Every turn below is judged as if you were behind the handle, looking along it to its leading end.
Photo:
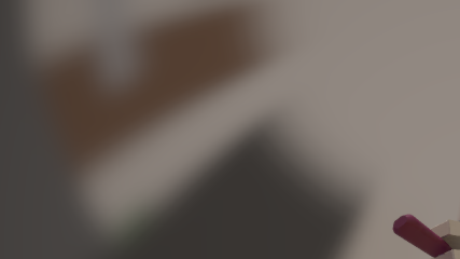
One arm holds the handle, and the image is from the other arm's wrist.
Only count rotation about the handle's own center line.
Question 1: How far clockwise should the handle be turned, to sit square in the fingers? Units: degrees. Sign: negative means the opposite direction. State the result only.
-25

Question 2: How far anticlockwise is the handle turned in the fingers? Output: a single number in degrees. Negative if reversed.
-25
